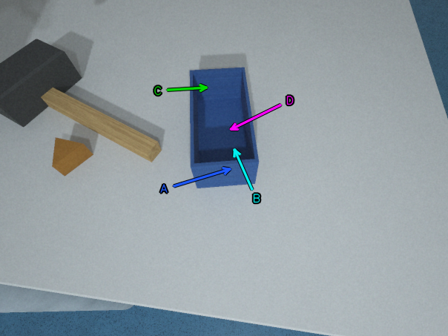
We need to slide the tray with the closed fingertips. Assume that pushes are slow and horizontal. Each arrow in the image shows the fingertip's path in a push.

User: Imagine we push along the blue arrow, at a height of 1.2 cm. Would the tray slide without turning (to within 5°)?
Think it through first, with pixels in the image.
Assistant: The push goes from (174, 186) to (229, 169).
In the image, it goes mostly right.
The center of mass is at (221, 128). Projected to the push's height, it's at (222, 133).
The push's line passes below the center of mass.
Pushing right, below the center of mass, turns it counterclockwise.
Answer: No.
